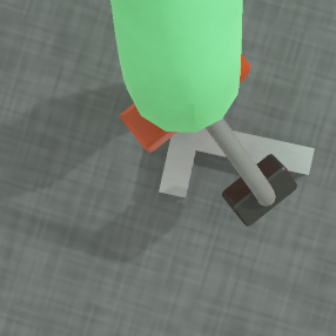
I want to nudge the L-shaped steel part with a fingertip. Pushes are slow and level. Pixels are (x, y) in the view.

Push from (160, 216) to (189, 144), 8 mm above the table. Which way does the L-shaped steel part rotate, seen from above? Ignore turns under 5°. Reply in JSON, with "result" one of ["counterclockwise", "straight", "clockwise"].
{"result": "clockwise"}
